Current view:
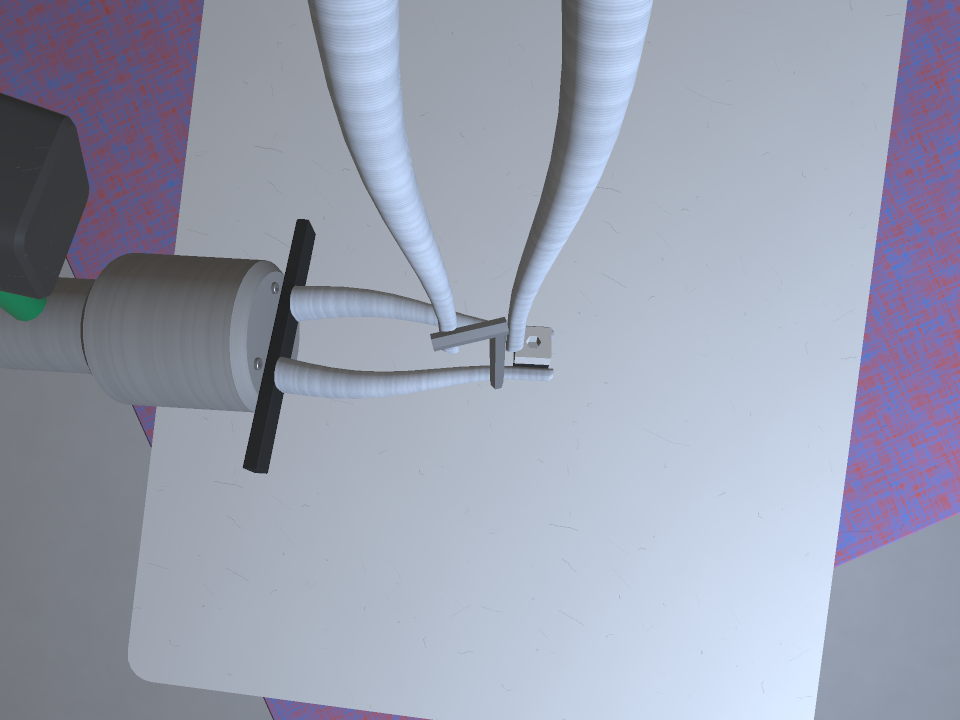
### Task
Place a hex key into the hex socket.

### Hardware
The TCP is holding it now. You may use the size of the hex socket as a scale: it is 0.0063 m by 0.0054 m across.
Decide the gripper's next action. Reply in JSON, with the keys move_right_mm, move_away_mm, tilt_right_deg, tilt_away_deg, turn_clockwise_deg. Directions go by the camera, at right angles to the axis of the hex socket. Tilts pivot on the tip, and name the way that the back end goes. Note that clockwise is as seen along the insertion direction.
{"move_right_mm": 12.4, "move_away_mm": 20.0, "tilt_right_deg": 0, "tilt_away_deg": 2, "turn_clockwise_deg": 17}
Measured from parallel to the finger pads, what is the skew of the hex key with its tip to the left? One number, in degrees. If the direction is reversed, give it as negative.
-1
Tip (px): (496, 383)
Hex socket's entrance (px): (533, 342)
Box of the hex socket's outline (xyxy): [526, 335, 540, 348]
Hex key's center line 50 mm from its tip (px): (497, 336)
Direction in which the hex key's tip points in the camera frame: [0.02, 0.33, 0.94]
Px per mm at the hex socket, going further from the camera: 2.3
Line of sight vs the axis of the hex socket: 23°
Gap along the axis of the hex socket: 0.7 mm
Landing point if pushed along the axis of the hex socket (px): (496, 384)
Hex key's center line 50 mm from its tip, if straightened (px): (499, 331)
